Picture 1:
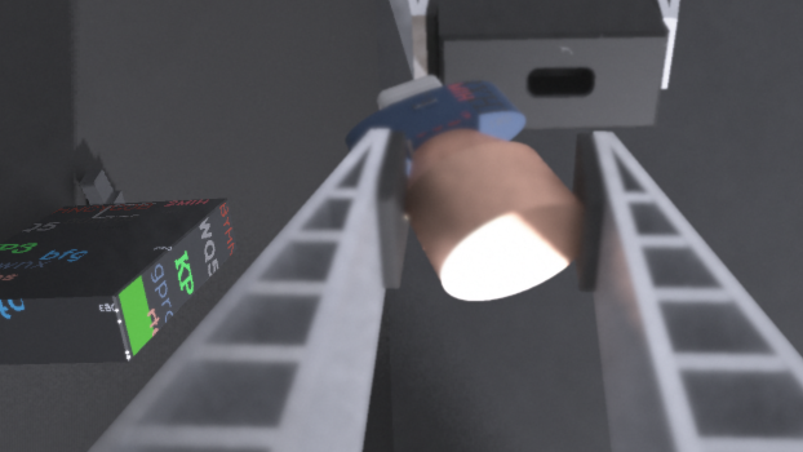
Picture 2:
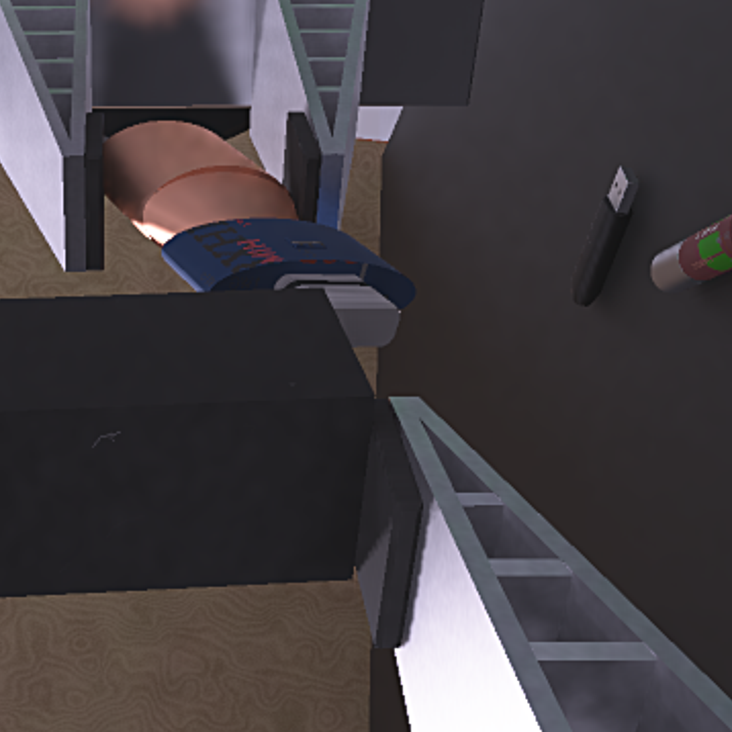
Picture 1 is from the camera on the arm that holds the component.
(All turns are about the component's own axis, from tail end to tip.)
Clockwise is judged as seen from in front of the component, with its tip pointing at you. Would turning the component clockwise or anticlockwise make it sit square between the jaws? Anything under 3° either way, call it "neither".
anticlockwise
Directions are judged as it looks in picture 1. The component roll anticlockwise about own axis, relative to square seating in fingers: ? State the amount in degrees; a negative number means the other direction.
11
